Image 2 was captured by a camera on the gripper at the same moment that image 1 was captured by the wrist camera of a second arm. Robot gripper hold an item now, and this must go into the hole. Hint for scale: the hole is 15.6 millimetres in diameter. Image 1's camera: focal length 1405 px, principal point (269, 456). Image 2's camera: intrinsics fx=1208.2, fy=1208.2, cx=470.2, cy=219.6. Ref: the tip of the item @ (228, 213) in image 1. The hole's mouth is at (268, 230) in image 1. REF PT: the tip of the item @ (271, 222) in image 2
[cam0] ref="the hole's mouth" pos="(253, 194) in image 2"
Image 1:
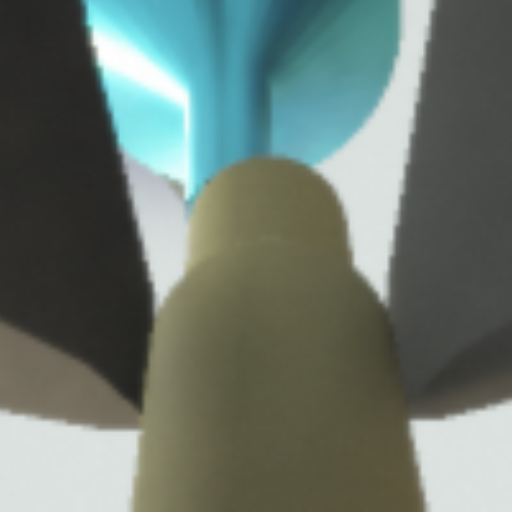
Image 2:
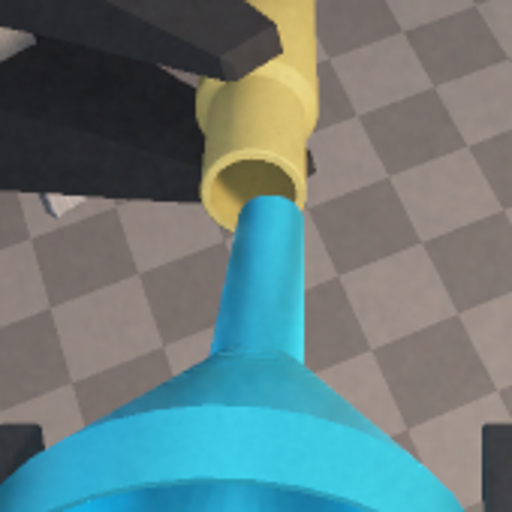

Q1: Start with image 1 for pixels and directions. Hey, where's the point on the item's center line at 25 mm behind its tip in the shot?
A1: (229, 139)

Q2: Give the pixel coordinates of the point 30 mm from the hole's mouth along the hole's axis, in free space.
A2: (265, 144)

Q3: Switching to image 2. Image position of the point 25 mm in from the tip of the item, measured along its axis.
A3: (260, 318)

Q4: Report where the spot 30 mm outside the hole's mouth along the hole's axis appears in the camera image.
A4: (249, 297)

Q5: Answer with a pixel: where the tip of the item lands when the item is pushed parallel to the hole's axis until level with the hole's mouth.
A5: (272, 166)

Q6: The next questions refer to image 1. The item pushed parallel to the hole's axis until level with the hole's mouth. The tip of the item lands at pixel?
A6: (227, 268)

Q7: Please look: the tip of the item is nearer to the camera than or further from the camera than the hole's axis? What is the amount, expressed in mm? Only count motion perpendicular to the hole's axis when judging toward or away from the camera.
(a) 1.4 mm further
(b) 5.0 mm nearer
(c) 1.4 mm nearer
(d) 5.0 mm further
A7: d

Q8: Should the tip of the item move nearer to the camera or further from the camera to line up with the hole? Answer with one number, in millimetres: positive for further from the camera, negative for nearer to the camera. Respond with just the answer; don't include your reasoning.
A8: -5.0

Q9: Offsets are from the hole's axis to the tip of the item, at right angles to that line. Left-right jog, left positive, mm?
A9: -5.0 mm

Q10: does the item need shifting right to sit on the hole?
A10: yes

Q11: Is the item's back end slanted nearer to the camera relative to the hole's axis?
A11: Yes

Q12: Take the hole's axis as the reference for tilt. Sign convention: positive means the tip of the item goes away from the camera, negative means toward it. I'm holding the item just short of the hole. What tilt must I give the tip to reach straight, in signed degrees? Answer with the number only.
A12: -2.9
